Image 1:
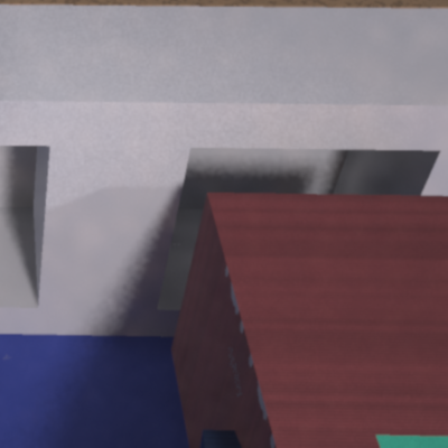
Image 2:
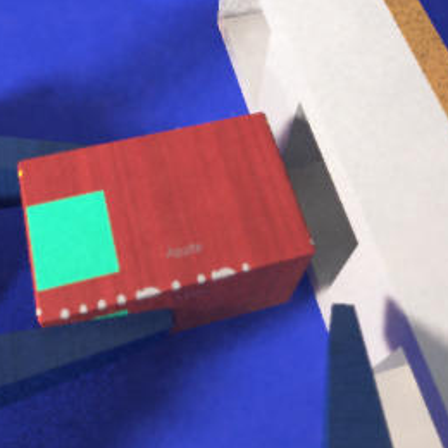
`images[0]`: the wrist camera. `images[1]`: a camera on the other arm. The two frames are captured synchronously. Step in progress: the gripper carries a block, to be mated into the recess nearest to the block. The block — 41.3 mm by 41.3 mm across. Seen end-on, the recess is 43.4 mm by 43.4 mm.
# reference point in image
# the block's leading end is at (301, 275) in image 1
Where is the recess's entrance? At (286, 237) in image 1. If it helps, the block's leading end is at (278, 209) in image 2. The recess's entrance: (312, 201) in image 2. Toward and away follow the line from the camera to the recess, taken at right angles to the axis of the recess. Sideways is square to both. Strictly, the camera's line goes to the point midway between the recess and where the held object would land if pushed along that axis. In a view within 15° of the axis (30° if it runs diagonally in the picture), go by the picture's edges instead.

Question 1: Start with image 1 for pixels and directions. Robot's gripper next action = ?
It's lined up and straight, so slide it straight in.
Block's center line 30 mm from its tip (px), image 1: (351, 418)
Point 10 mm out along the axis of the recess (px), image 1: (300, 276)
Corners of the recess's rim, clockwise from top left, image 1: (190, 147), (440, 150), (368, 313), (157, 309)
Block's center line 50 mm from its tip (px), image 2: (102, 251)
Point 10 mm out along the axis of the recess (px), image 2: (279, 209)
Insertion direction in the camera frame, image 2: [0.96, -0.20, 0.20]
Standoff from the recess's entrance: 10.3 mm
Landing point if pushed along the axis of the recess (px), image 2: (312, 201)
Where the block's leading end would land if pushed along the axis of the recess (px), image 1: (287, 235)
